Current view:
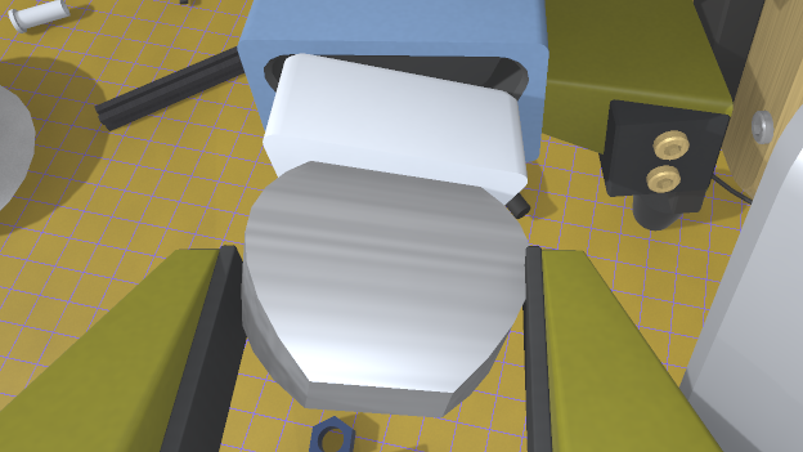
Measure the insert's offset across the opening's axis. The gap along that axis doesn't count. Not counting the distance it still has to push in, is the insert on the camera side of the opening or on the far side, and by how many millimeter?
On the camera side, 2.3 mm.

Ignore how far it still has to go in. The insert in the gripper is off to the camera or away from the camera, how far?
To the camera, 2.3 mm.

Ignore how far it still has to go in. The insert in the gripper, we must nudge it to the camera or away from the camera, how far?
Away from the camera, 2.3 mm.

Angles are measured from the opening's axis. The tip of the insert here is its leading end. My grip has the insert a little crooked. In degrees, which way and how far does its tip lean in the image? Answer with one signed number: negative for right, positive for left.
2°

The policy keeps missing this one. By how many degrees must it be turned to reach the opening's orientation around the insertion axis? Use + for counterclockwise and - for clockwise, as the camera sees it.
15°

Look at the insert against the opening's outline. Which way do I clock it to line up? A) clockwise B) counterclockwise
B

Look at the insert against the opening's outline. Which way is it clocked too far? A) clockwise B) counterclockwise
A

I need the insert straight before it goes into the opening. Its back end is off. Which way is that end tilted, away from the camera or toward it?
Toward the camera.
